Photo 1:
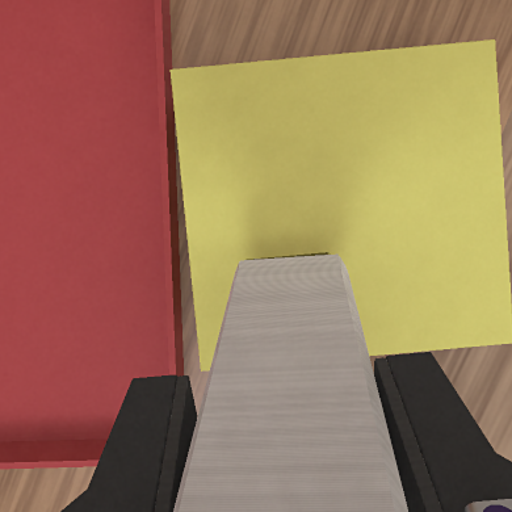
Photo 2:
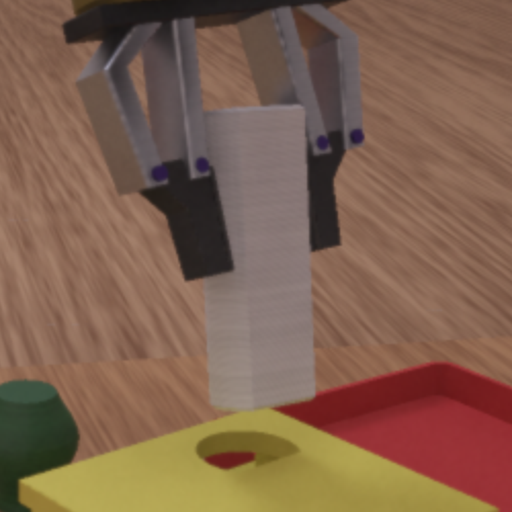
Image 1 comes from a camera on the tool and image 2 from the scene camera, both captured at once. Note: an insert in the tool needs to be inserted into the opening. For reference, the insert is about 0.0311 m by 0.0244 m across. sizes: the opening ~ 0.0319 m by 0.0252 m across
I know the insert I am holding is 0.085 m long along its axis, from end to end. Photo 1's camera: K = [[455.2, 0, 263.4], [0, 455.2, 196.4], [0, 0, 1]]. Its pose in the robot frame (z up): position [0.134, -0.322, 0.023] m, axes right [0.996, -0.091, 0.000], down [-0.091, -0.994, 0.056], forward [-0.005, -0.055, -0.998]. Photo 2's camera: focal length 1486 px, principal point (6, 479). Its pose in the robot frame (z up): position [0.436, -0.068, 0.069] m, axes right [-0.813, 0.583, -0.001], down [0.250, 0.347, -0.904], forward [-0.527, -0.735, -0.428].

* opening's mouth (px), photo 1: (289, 285)
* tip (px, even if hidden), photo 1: (291, 285)
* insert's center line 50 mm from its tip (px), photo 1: (290, 434)
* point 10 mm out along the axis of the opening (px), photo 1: (291, 294)
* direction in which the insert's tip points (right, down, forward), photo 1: [0.06, -0.31, 0.95]
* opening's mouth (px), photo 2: (248, 451)
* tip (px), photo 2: (263, 403)
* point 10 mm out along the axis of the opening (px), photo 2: (250, 421)
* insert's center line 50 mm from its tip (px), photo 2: (255, 232)
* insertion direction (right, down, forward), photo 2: [0.00, 0.90, 0.43]
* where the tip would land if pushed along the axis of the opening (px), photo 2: (259, 456)
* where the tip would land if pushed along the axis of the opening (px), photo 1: (287, 271)
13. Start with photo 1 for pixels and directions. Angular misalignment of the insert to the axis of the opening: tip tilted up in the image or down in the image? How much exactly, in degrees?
up, 15°
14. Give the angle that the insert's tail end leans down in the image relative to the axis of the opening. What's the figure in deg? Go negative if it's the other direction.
15
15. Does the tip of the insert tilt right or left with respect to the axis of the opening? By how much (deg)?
right, 3°
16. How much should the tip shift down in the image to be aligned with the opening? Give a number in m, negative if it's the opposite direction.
0.004
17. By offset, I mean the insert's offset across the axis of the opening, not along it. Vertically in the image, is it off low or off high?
High
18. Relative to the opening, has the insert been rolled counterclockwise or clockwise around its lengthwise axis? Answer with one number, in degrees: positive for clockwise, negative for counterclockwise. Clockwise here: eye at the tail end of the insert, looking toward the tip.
0
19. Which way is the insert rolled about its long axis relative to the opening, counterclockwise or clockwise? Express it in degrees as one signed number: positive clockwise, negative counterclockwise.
0
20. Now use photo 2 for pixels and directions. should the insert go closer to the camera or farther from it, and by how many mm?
farther from the camera, 3 mm
